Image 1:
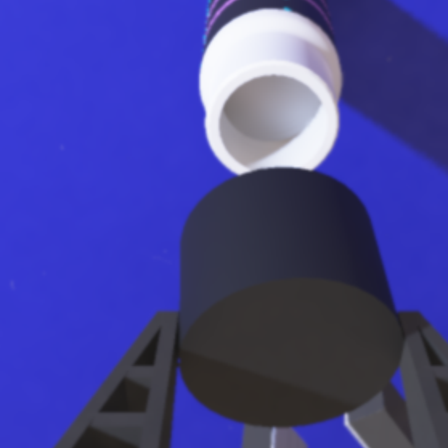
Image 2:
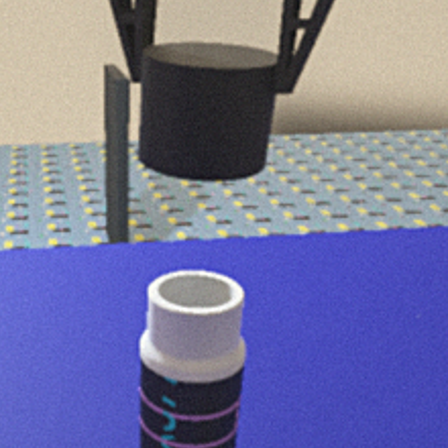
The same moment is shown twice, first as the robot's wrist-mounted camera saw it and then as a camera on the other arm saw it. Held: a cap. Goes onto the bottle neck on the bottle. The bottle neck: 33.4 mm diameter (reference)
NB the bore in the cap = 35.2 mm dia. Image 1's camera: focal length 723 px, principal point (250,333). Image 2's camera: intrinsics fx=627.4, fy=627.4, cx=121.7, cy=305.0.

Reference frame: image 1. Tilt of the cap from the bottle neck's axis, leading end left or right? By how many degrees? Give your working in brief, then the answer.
Leading end at (276,247)
30 mm back along its center line: (290,355)
If it were straight, that would be at (281,351)
The difference has a component of 9.4 px right
At about 5.61 px/mm, that's 9.4 / 5.61 = 1.7 mm
Its rear end leans asin(1.7 / 30) = 3° that way, so its leading end points left
Answer: Left, 3°
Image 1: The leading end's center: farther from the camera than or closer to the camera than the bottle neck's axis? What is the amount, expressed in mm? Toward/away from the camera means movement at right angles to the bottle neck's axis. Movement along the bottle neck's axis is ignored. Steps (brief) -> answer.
Image 1: leading end at (276,247), bottle neck at (272,126)
Image 2: leading end at (201,159), bottle neck at (196,290)
Let g be the gap along the axis, d the offset away from image 1's camera, and s the offset to the right in image 1
s ≈ -0.3 mm
In image 1 it looks 24.1 mm out along the axis: 0.48 g + 0.88 d = 24.1
In image 2 it looks 41.1 mm out along the axis: 0.9 g - 0.43 d - 0.12 s = 41.1
Solving: g = 46.6 mm, d = 2.0 mm
Answer: Farther, 2.0 mm
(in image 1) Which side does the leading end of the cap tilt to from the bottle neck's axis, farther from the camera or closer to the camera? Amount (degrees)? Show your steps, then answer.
If it were straight, the cap would be seen about 38° from end-on
It's seen about 40° from end-on
Its rear end leans 40 - 38 = 2° farther from the camera, so its leading end points closer to the camera
Answer: Closer, 2°
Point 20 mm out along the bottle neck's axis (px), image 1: (274,169)
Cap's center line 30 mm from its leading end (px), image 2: (211,58)
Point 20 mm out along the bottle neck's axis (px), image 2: (199,237)
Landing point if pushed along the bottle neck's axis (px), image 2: (193,292)
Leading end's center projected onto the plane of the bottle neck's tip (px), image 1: (271,134)
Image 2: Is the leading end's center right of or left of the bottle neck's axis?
Left
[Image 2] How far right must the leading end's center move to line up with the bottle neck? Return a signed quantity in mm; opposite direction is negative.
0.9
